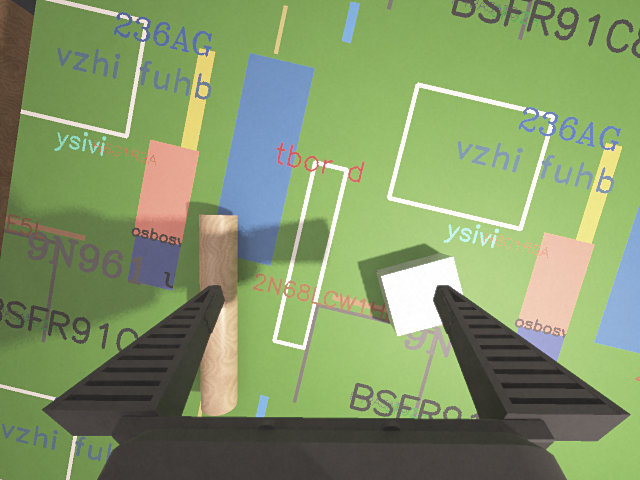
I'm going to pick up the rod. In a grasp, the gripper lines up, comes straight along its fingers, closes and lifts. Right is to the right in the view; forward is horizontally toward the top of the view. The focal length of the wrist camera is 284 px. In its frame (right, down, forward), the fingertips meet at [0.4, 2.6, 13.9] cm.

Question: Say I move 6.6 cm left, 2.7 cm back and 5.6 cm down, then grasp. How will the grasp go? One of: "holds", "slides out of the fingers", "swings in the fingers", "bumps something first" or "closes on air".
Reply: slides out of the fingers

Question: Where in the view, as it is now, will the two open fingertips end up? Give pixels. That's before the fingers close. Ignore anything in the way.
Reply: [159, 309] and [306, 309]

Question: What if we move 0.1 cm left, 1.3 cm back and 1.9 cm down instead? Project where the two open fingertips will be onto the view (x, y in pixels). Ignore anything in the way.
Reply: [233, 307] and [418, 307]

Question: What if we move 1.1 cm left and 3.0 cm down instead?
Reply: [222, 279] and [395, 278]

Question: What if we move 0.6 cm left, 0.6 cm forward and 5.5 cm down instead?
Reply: [243, 262] and [395, 261]

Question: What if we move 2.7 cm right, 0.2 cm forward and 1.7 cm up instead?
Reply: [271, 299] and [515, 298]
